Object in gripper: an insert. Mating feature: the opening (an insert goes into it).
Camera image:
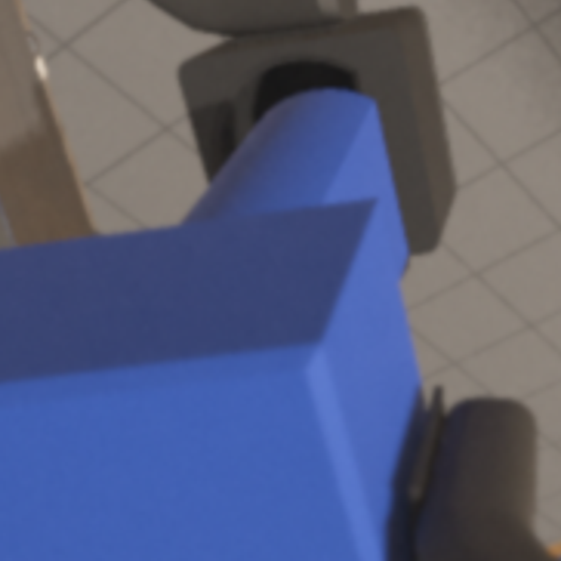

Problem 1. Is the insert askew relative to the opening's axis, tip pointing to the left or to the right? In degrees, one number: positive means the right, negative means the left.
-0.7
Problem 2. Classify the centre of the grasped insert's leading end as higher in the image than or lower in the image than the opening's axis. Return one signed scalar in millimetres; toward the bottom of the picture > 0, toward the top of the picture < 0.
0.4
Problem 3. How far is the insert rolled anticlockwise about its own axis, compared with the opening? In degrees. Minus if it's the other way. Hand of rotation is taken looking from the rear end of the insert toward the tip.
-0.2
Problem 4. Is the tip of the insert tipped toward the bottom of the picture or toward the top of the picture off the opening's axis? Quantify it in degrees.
4.7° up
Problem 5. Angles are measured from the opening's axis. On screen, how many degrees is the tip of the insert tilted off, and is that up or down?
4.7°, up
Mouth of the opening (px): (312, 160)
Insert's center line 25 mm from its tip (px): (301, 261)
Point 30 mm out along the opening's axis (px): (257, 223)
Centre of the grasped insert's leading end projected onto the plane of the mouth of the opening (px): (354, 163)
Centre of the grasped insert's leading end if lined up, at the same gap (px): (294, 181)
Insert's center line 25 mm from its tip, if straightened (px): (296, 244)
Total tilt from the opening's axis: 4.7°
